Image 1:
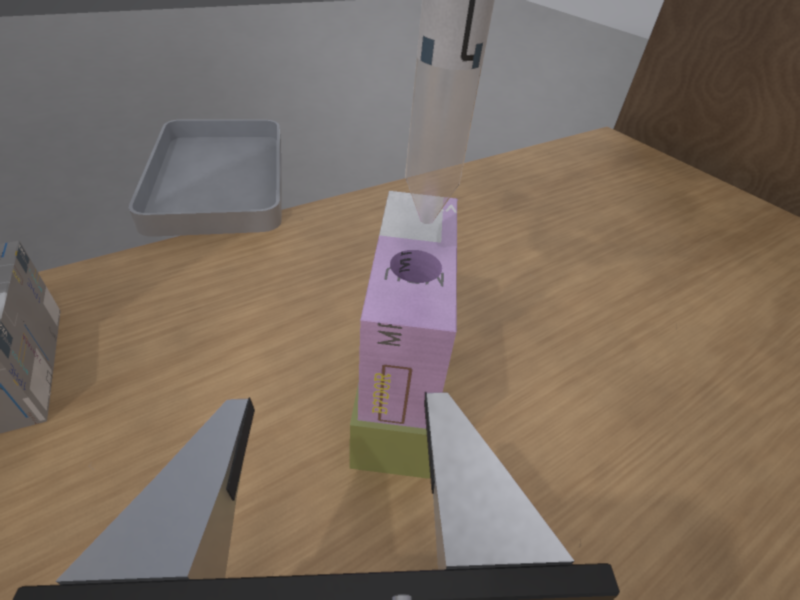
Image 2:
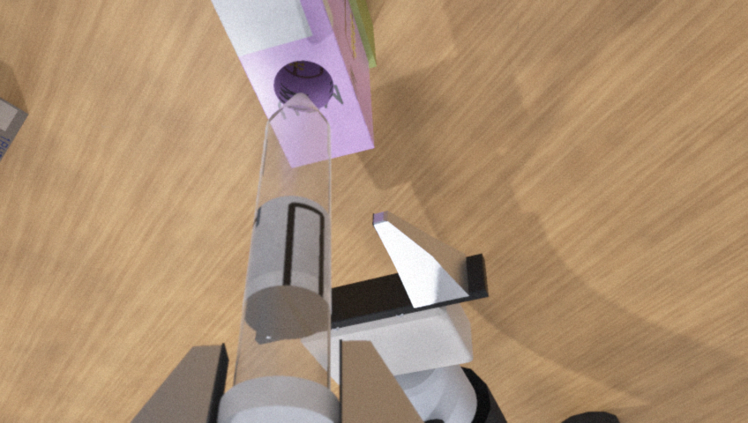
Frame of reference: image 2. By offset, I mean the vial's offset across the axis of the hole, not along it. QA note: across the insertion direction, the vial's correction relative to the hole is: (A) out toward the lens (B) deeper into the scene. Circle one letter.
B

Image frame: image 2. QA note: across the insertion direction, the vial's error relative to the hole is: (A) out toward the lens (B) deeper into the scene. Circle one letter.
A

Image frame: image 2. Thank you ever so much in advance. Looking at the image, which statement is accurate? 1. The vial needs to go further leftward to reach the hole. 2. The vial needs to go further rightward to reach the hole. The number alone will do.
2

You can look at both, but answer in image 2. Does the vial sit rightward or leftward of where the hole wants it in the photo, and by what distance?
Leftward, 0.8 mm
